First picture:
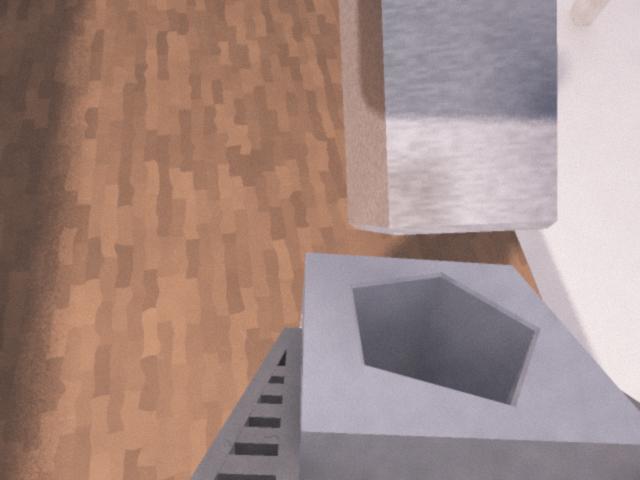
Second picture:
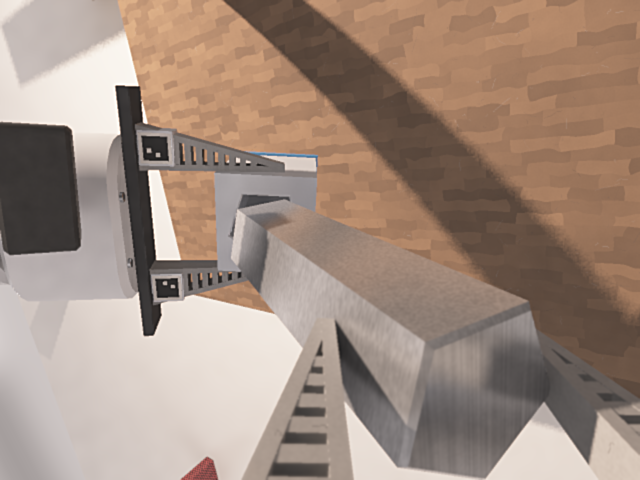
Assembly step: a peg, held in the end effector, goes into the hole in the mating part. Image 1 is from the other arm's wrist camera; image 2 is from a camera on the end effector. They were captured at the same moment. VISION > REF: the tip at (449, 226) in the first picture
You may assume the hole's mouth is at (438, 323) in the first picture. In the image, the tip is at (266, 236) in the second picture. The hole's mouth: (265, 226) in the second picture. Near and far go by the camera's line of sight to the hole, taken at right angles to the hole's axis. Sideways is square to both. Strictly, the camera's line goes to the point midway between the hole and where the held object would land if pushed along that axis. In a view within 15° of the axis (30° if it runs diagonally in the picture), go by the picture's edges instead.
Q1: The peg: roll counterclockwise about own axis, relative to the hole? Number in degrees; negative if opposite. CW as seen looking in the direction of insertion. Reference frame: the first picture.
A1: 10

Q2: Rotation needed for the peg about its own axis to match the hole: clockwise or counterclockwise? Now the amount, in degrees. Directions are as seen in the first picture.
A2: clockwise, 10 degrees

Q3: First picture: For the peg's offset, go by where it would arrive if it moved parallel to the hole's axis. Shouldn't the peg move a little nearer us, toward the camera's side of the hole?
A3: Yes

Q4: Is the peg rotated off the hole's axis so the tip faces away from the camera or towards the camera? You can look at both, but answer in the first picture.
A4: towards

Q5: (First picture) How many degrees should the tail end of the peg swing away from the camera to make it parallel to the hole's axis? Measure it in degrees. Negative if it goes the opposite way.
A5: -18

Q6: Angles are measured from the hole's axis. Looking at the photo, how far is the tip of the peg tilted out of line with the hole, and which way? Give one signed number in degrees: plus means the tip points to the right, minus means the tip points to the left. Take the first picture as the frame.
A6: 15°

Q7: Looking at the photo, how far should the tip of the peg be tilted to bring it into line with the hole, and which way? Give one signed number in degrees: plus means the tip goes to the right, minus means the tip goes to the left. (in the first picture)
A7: -15°
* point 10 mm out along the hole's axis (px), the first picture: (450, 281)
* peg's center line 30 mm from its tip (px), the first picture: (445, 58)
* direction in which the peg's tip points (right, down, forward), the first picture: [0.05, 1.00, 0.08]
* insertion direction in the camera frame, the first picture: [-0.08, 0.89, 0.45]
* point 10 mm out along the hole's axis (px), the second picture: (263, 232)
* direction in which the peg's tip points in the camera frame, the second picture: [-0.41, -0.23, 0.88]
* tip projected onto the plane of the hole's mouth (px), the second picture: (270, 223)
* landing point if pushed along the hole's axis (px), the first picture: (427, 315)

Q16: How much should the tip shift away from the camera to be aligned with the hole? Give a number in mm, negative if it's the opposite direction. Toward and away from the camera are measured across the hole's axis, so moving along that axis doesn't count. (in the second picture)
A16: 2.3

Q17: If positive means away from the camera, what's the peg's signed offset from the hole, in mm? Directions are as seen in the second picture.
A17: -2.3 mm
